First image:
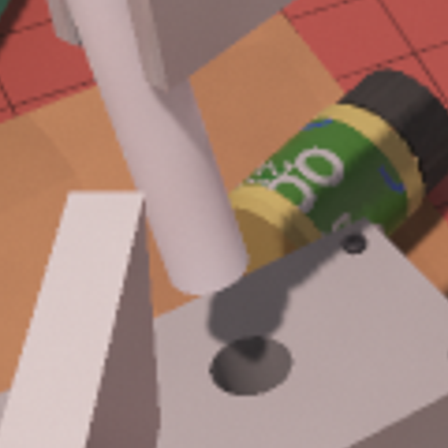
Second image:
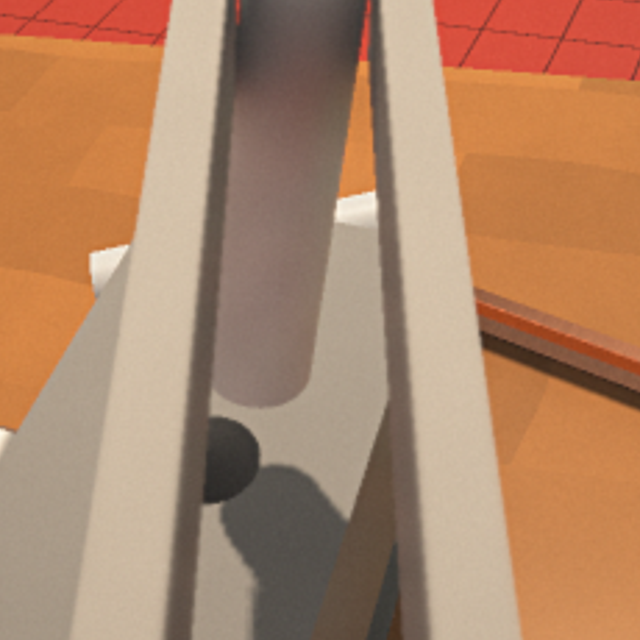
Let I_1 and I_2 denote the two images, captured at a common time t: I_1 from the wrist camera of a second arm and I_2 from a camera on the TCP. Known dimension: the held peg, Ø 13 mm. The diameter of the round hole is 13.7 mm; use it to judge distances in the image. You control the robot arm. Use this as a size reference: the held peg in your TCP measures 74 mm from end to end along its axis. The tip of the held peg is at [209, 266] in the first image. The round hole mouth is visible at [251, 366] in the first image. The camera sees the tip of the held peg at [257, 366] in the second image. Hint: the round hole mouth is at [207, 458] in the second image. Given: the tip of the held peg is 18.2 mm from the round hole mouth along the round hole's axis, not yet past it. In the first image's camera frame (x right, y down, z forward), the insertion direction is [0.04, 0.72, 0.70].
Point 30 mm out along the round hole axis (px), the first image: [224, 232]
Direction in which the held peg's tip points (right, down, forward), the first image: [0.15, 0.72, 0.67]
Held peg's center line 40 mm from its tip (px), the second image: [291, 95]
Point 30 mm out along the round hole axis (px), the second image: [199, 291]
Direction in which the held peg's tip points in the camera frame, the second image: [-0.14, 0.86, 0.48]
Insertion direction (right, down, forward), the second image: [-0.04, 0.84, 0.54]
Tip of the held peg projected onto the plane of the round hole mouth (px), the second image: [259, 464]
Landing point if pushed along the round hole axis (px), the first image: [225, 346]

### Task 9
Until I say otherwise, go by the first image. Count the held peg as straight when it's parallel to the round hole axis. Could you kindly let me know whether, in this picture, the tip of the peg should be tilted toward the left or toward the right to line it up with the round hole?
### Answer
The tip should be tilted toward the left.

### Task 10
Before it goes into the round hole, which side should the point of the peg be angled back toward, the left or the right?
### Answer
It should be angled back toward the left.

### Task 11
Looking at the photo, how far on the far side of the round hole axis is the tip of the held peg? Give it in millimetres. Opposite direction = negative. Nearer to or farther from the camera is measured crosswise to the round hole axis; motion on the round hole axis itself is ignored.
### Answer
+5.8

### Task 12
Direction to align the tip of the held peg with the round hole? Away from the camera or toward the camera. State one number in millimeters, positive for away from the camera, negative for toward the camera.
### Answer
-5.8

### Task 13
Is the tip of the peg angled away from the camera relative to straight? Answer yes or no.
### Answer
no

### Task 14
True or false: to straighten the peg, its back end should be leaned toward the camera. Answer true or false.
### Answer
true

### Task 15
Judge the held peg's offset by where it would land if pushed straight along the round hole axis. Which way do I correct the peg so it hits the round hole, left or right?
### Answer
right

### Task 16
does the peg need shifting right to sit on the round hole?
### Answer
yes

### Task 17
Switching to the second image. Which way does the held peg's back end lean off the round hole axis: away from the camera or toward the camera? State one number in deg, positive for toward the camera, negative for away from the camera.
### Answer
-2

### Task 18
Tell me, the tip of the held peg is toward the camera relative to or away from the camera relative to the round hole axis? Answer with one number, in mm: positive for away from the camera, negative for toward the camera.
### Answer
-1.4

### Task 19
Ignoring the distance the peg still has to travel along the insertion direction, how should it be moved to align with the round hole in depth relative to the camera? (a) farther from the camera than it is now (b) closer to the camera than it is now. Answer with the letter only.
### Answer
a
